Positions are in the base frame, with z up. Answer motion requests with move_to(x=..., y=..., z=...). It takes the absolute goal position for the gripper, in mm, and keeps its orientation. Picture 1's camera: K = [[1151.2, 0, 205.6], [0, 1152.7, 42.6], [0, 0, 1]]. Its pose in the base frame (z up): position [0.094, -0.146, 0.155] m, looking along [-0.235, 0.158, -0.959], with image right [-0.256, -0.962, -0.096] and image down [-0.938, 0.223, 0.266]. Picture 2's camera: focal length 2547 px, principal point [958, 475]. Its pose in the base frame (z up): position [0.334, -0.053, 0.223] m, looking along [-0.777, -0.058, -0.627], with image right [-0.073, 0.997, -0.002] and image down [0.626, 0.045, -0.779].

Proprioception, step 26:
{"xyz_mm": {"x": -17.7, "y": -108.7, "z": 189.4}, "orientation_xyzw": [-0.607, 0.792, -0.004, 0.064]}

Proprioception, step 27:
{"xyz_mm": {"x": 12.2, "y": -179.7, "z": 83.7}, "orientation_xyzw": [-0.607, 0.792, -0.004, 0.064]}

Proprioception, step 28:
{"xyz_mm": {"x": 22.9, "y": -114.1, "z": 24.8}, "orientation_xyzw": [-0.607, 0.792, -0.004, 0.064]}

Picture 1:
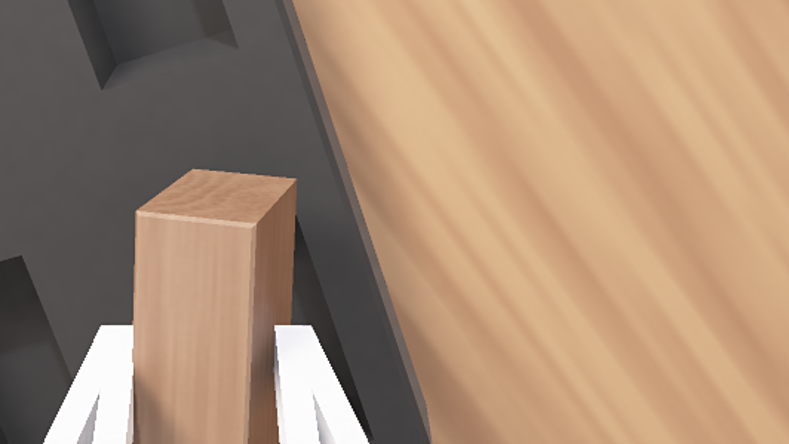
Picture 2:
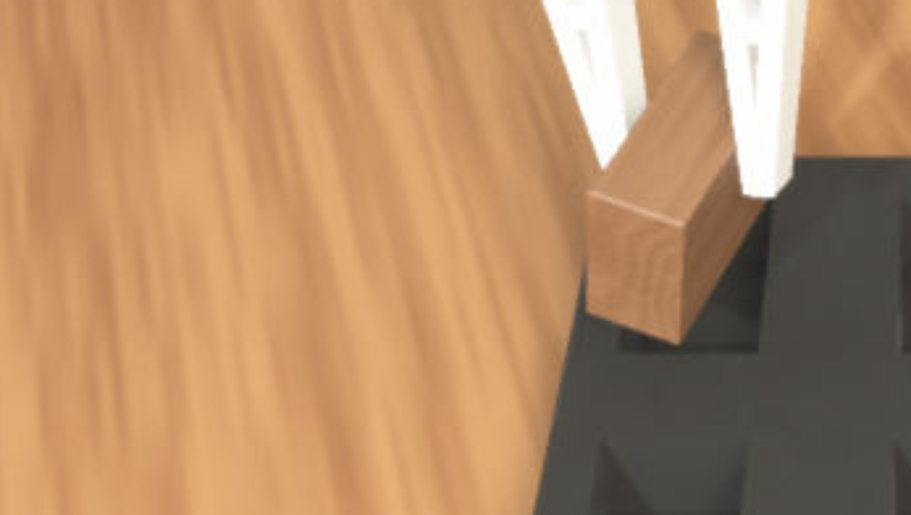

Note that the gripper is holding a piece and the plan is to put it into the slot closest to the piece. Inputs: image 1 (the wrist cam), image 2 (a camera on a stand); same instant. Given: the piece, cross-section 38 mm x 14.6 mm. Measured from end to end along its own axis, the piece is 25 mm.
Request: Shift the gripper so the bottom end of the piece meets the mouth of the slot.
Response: move_to(x=12.6, y=-114.4, z=13.5)
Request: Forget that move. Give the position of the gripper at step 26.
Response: {"x": -17.7, "y": -108.7, "z": 189.4}
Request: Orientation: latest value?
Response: [-0.607, 0.792, -0.004, 0.064]
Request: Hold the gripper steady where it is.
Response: move_to(x=22.9, y=-114.1, z=24.8)
